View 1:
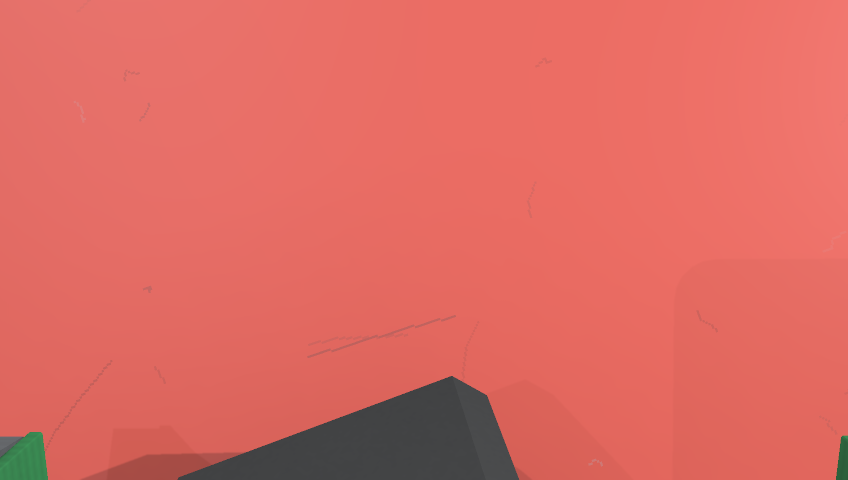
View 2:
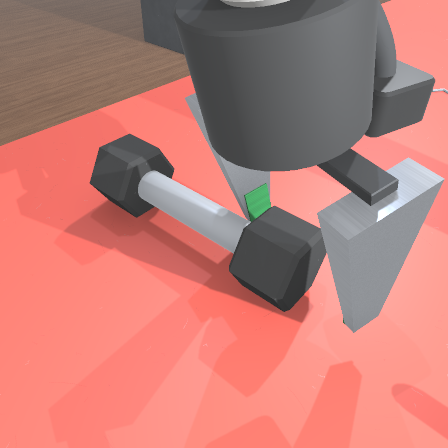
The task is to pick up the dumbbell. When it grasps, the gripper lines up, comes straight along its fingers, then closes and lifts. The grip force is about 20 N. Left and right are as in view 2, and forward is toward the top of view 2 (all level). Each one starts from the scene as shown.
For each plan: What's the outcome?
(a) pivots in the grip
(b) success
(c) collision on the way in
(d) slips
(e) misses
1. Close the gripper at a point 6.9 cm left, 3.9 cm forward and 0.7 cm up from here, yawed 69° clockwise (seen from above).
b
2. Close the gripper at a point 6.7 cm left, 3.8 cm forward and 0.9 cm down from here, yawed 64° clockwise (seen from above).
b
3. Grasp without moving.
a
